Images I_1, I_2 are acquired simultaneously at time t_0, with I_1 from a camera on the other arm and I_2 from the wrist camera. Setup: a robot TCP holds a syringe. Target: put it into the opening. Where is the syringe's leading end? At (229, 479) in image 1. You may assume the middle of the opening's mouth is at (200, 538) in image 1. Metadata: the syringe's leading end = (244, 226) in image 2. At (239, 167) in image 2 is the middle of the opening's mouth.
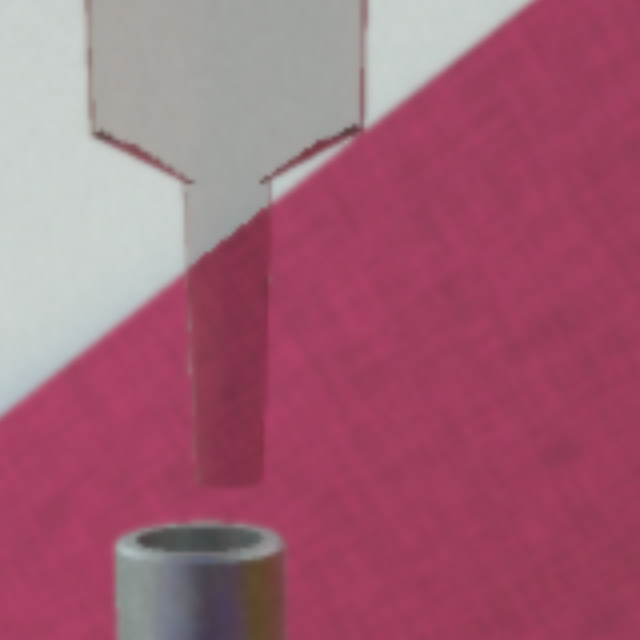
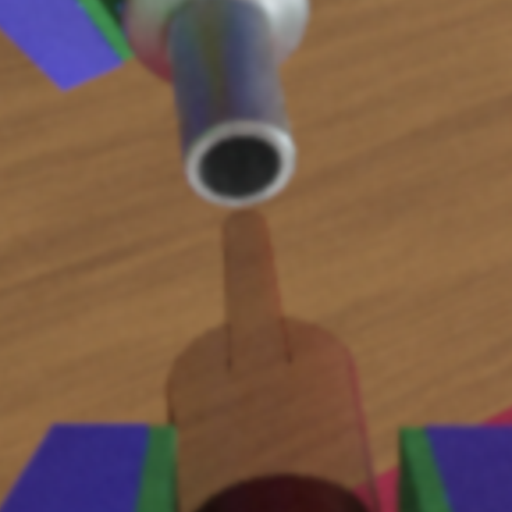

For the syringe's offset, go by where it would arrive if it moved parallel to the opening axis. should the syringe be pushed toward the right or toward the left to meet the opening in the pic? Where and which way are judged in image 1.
toward the left

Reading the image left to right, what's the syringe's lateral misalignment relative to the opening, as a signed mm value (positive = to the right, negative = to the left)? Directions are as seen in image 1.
+2 mm

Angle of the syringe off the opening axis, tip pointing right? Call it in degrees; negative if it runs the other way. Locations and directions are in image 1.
0

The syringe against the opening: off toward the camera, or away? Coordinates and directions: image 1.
away

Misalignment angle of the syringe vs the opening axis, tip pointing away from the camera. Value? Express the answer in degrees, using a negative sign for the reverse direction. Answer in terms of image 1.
6
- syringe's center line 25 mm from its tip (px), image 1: (226, 95)
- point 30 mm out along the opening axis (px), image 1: (192, 59)
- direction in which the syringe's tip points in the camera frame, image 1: [0.02, 0.92, 0.40]
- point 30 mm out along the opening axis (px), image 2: (277, 397)
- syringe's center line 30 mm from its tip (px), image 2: (268, 444)
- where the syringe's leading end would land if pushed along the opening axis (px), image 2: (241, 206)
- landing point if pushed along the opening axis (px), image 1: (229, 522)

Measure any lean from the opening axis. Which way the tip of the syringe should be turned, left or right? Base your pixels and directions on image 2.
It should be turned to the left.

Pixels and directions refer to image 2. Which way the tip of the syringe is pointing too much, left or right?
It points too much to the right.
